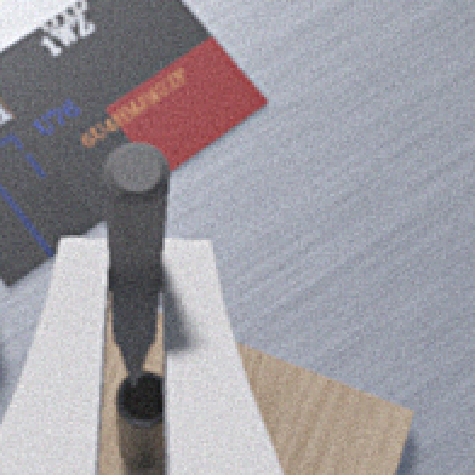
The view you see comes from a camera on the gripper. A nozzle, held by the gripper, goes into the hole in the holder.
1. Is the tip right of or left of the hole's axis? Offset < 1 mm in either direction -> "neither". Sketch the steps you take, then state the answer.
Tip at [133, 382], hole at [144, 398]
Gap along the axis ≈ 9.8 mm
Pushed straight in, it lands at [133, 394]
Its miss has a component of 10.7 px left
Scale that way ≈ 5.44 px/mm
Offset = 10.7 / 5.44 = 2.0 mm
Final answer: left

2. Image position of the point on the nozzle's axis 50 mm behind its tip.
[134, 307]

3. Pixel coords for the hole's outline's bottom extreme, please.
[144, 421]

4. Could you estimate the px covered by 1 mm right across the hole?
5.4
